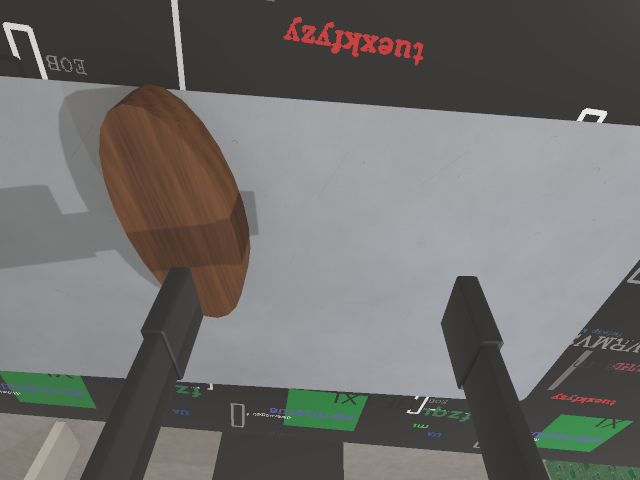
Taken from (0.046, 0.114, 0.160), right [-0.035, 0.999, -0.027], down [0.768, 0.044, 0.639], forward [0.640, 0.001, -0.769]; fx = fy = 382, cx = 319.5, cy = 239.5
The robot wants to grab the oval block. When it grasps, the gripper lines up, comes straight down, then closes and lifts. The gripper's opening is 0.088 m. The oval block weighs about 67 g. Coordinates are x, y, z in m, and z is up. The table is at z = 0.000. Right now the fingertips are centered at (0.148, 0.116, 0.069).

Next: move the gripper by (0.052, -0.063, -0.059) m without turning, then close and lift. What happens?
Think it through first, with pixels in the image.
Open fingertips: (128, 272) and (286, 277)
Their height above the table: 0.010 m
Way in: clear.
The fingers overlap it by 0.012 m from their tips.
Width at the pads: 0.046 m
Once gripped, the pads press on it about 10° from head-on.
Weight: about 67 g
Center of mass: (187, 219), 0.039 m horizontally from the middle of where it's gripped
The pads can hold that.
Answer: It's held firmly, and lifts cleanly.
